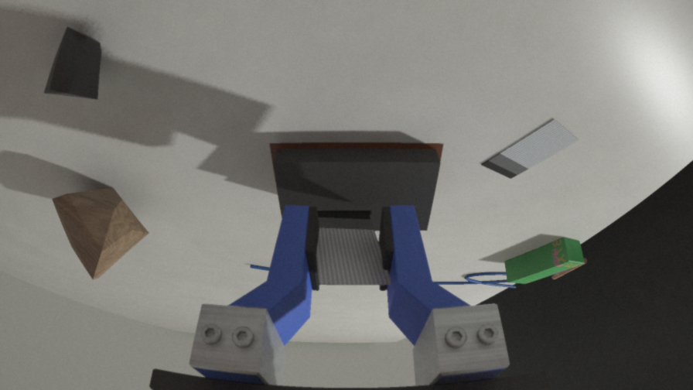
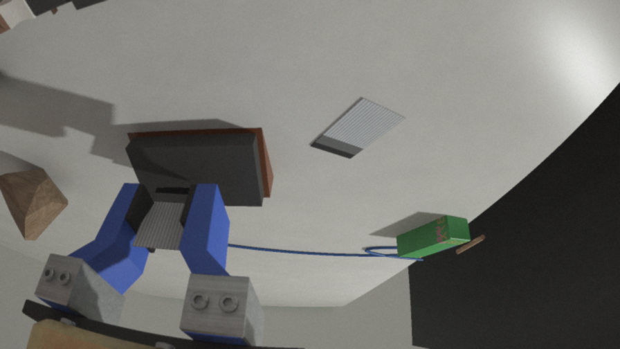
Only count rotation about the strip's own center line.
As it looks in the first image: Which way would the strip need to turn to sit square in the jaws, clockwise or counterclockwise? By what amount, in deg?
Counterclockwise, 8.7°
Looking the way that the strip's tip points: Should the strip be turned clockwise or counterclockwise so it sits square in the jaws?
Counterclockwise
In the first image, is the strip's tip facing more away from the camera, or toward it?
Away
